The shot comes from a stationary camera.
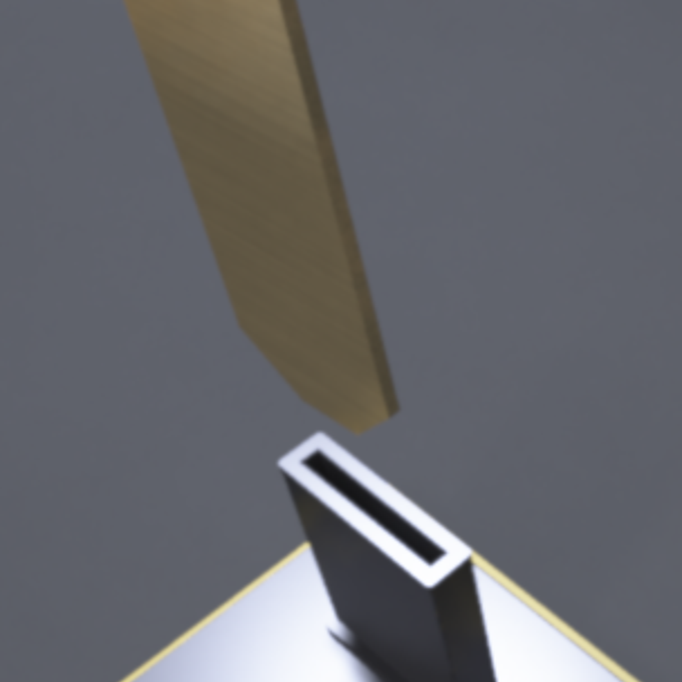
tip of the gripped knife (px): (332, 415)
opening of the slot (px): (372, 506)
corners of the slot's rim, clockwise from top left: (298, 461), (318, 447), (450, 552), (430, 568)
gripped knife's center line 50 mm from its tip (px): (217, 40)
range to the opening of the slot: 21.1 cm
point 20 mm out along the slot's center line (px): (344, 411)
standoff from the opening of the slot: 25.9 mm
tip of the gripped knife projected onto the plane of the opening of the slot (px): (370, 540)
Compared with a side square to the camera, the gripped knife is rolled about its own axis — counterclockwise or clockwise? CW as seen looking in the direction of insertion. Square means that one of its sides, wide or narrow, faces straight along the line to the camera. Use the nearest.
counterclockwise
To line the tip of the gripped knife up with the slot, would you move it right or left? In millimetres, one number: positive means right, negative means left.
1.6
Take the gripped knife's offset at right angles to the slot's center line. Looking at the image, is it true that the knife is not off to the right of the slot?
Yes
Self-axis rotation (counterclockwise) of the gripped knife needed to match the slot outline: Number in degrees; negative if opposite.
-3
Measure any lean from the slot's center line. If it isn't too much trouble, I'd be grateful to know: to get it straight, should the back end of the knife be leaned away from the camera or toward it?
Toward
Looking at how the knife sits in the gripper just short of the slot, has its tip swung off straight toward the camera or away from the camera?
Its tip has swung 4° toward the camera.
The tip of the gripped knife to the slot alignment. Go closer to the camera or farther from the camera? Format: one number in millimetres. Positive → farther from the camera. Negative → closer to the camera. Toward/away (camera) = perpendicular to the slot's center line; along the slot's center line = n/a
6.0
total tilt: 4°
